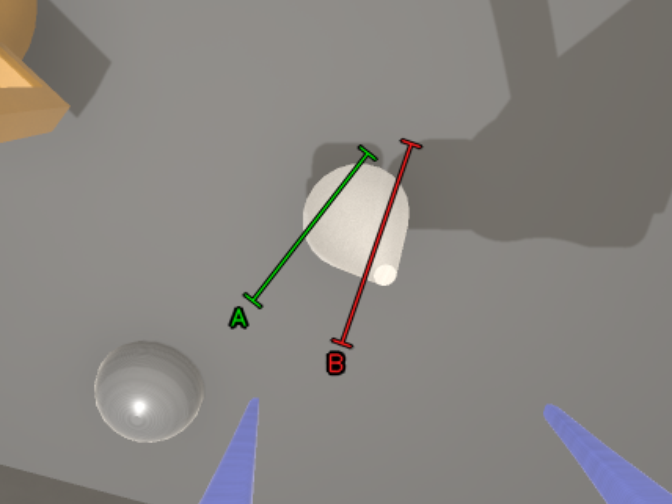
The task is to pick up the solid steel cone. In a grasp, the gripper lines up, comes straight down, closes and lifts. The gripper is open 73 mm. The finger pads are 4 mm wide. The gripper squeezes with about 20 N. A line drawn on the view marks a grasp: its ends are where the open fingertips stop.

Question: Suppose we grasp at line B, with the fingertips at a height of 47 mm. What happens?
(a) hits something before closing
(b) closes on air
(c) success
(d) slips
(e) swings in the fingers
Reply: c
